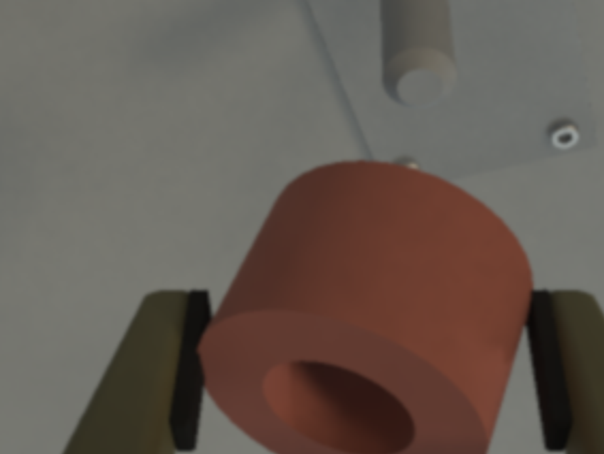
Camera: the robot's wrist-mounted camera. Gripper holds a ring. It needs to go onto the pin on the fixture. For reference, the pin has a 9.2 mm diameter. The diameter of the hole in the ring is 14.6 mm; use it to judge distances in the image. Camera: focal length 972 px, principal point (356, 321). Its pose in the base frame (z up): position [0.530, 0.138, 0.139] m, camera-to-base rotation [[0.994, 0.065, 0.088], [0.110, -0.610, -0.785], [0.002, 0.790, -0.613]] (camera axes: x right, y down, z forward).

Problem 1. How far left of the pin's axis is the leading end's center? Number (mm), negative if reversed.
+3.4
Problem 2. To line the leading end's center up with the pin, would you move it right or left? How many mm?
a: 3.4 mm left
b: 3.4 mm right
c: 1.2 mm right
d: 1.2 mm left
b
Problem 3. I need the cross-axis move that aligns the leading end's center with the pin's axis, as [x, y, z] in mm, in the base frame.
[3.7, -1.4, 0.0]
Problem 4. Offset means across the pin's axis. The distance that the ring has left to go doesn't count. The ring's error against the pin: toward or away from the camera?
Toward
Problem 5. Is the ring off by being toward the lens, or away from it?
Toward the lens, 2.1 mm.
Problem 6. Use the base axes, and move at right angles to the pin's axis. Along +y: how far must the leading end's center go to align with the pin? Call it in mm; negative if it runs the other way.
-1.4
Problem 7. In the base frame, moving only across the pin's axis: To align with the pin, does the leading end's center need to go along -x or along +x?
+x
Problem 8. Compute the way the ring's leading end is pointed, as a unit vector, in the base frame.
[0.32, 0.05, -0.95]
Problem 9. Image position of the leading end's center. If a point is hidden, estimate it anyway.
(398, 262)
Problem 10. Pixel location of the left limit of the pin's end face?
(397, 89)
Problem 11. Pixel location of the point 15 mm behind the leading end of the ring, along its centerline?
(350, 380)
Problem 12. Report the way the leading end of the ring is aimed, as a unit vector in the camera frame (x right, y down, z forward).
[0.32, -0.76, 0.57]
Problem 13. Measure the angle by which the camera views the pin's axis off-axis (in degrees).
39 degrees
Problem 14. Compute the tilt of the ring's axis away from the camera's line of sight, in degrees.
51 degrees
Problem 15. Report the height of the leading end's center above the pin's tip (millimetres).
29.8 mm
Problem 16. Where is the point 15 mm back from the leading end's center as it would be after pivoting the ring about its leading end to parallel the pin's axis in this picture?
(403, 385)
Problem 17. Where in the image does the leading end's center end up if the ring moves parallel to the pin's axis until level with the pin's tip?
(391, 76)
